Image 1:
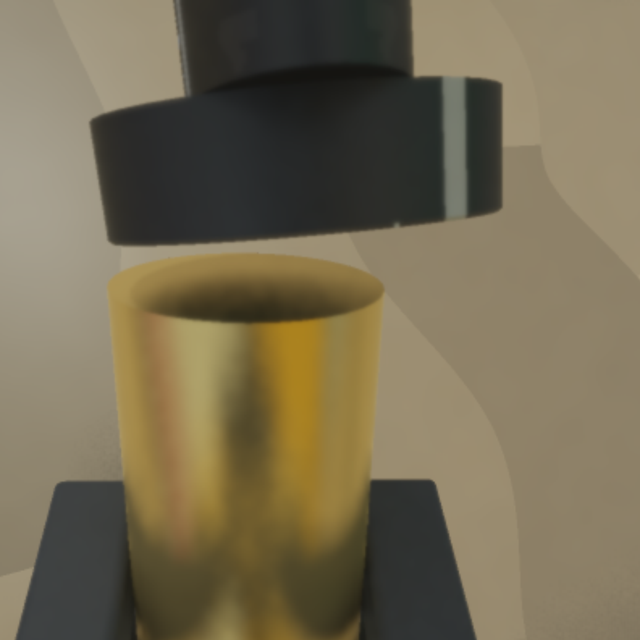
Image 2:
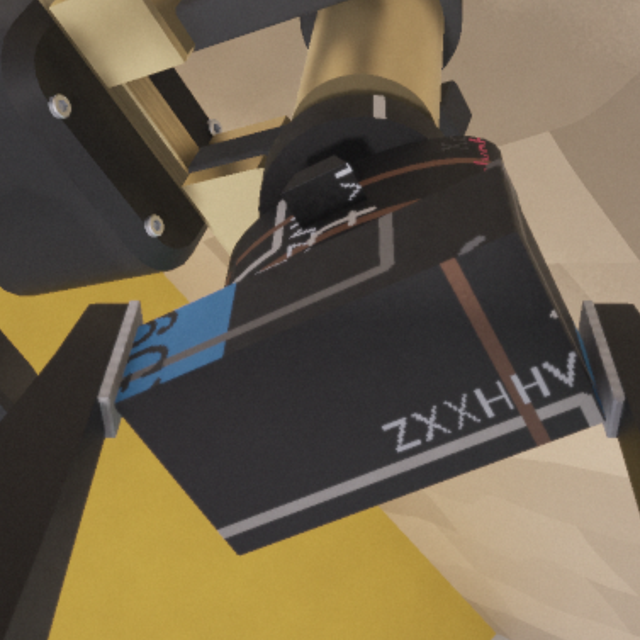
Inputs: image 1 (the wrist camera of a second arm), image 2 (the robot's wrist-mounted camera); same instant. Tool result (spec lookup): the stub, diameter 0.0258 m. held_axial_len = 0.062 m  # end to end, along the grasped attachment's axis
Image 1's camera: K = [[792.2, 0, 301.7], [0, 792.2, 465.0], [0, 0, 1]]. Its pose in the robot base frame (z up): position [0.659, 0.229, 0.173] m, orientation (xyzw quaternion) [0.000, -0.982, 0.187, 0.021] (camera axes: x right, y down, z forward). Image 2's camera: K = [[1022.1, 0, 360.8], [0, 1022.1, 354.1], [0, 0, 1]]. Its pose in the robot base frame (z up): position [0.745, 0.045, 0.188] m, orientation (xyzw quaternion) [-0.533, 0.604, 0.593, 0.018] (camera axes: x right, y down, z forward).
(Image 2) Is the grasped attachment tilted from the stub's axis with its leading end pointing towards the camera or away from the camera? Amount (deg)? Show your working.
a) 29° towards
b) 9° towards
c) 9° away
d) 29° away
If it were straight, the grasped attachment would be seen about 36° from end-on
It's seen about 27° from end-on
Its rear end leans 36 - 27 = 9° towards the camera, so its leading end points away from the camera
Answer: c
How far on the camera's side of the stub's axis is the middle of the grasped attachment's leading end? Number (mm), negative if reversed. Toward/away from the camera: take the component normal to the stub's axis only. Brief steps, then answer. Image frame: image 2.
Image 2: leading end at (361, 187), stub at (363, 141)
Image 1: leading end at (304, 225), stub at (247, 282)
Let g be the gap along the axis, d the offset away from image 2's camera, and s the offset to the right in image 2
s ≈ 0.7 mm
In image 2 it looks 7.9 mm out along the axis: 0.55 g + 0.84 d = 7.9
In image 1 it looks 5.0 mm out along the axis: 0.97 g - 0.14 d + 0.2 s = 5.0
Solving: g = 5.8 mm, d = 5.6 mm
Answer: -5.6
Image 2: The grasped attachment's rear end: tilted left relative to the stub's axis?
no
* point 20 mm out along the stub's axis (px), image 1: (246, 42)
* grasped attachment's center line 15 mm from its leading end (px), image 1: (289, 36)
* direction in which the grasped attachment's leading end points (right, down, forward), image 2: [0.00, -0.59, 0.81]
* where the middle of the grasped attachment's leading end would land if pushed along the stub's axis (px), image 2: (363, 168)
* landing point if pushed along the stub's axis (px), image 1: (302, 290)
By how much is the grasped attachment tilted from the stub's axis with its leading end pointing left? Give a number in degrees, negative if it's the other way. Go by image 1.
-6
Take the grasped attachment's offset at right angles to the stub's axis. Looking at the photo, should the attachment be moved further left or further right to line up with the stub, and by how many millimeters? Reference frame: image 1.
Further left, 5.1 mm
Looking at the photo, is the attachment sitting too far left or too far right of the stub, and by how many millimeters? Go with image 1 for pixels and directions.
Too far right, 5.1 mm
